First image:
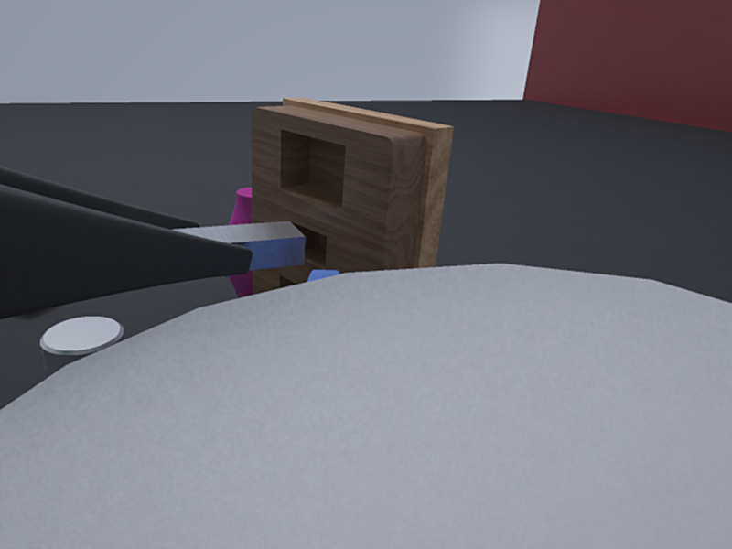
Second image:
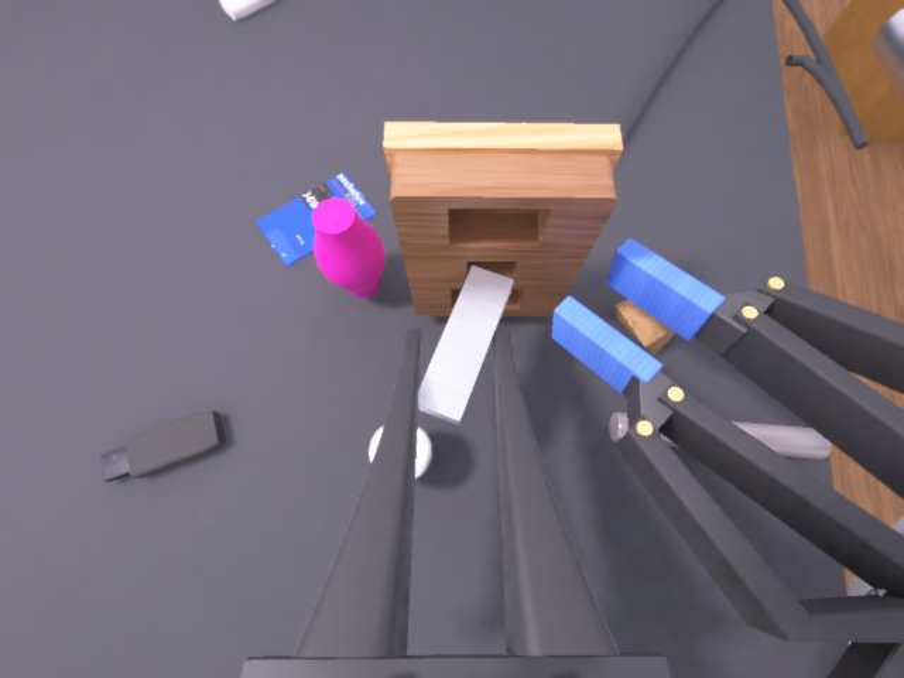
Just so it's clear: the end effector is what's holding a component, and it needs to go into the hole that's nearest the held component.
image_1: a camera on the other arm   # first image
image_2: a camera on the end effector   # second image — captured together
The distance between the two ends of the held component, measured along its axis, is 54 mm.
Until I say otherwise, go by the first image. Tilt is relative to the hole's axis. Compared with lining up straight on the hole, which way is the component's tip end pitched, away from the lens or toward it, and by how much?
Toward the lens, 19°
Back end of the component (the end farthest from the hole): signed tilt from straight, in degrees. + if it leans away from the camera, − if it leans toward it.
19°
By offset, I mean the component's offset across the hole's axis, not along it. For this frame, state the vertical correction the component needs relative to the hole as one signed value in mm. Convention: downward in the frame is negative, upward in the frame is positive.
-2.0 mm
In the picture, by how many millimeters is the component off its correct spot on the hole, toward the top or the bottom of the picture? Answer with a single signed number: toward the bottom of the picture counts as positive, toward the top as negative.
-2.0 mm
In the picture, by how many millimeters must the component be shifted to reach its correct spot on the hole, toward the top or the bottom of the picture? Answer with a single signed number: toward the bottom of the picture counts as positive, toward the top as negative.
+2.0 mm
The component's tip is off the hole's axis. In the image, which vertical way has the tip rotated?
Down
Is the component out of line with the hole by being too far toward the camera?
Yes
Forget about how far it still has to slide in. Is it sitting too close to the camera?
Yes
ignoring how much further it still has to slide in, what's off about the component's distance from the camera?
it's too close
